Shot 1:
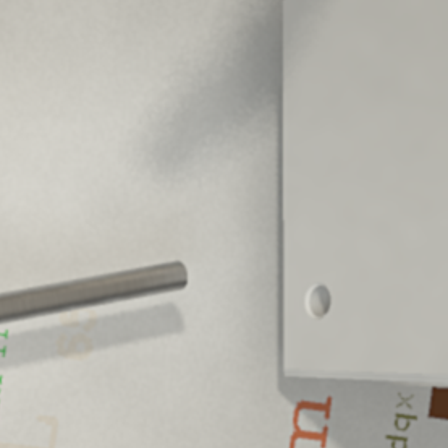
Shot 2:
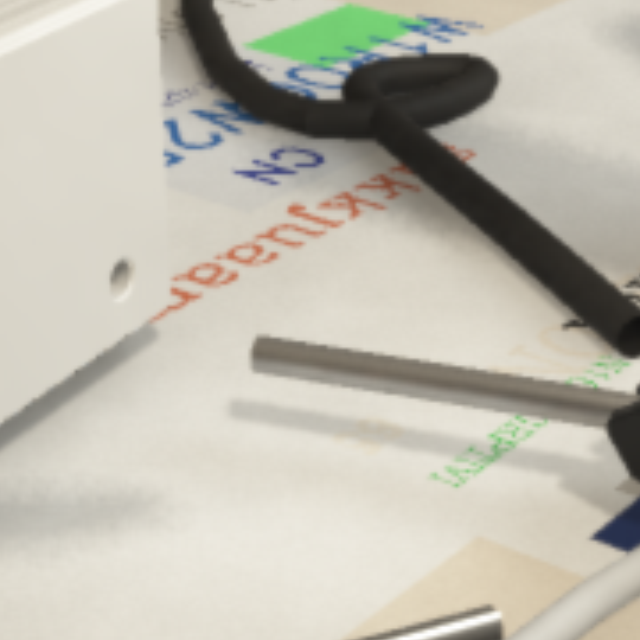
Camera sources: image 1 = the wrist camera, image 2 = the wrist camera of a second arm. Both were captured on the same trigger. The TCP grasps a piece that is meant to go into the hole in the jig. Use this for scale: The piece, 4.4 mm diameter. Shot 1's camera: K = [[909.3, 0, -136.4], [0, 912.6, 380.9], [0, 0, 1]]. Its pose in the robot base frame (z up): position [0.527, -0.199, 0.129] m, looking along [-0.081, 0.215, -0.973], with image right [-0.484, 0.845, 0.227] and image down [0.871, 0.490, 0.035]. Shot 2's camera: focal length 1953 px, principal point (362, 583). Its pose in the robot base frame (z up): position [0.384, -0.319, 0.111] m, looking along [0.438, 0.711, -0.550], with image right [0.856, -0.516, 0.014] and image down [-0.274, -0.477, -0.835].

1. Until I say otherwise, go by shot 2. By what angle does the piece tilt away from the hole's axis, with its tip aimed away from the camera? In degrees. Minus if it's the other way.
-8

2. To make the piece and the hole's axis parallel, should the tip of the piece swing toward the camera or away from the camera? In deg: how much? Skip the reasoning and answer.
8° away

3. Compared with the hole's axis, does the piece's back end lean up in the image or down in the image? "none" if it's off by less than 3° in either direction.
Up

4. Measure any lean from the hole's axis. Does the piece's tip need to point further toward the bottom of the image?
No

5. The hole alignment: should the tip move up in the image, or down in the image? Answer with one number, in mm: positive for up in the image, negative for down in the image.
+5

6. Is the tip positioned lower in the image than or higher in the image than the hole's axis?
Lower

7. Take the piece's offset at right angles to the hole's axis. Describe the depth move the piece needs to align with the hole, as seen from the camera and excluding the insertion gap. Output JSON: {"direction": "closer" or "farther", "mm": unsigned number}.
{"direction": "farther", "mm": 2}
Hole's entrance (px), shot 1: (317, 301)
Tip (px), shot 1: (179, 275)
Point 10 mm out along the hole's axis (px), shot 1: (259, 301)
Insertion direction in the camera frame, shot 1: [0.97, -0.03, 0.23]
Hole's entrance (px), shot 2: (122, 279)
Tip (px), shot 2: (256, 353)
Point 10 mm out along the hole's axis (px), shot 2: (192, 297)
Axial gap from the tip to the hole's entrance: 21 mm
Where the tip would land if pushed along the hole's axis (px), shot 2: (104, 314)
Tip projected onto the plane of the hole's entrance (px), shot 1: (303, 275)

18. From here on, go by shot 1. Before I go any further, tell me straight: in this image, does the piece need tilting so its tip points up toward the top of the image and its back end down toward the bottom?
No

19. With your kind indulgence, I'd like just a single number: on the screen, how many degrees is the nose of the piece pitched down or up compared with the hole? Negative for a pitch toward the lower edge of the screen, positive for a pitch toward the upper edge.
+9°
